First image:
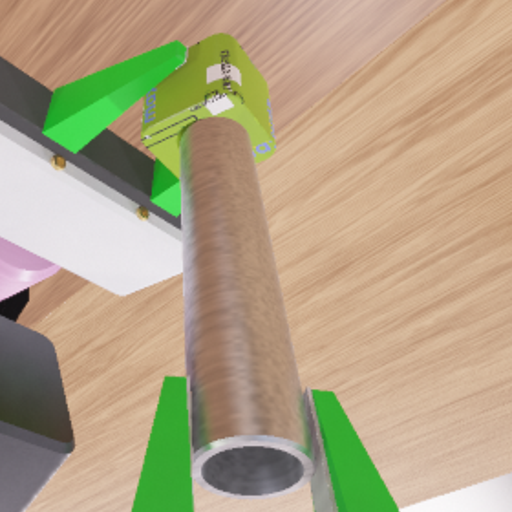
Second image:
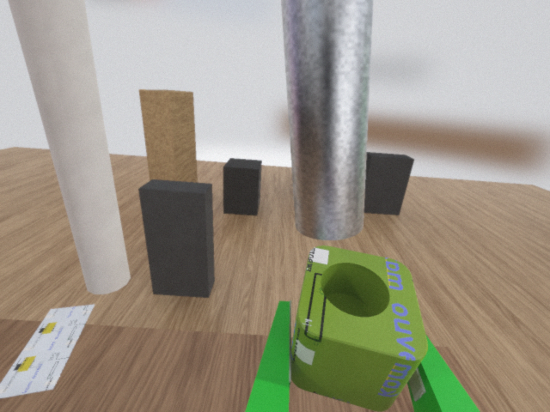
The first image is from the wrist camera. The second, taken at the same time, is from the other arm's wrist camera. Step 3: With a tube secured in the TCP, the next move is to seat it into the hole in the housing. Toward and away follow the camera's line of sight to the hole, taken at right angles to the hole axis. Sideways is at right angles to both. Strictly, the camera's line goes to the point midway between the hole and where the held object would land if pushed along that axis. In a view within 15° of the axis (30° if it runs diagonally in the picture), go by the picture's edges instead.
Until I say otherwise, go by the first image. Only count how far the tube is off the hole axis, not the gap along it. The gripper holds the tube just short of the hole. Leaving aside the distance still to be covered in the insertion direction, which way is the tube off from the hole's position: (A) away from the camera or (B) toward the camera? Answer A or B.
B

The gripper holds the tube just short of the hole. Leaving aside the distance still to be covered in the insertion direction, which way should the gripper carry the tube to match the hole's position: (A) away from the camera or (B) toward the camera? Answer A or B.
A

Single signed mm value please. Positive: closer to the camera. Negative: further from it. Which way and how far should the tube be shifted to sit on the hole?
-10.7

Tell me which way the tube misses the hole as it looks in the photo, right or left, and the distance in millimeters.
Right, 1.5 millimeters

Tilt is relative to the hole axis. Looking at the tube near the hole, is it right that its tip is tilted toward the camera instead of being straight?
No

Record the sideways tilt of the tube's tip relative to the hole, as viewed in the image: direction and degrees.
Left, 2°

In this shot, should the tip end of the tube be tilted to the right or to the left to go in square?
It should be tilted to the right.

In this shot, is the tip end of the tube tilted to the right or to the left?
It's tilted to the left.
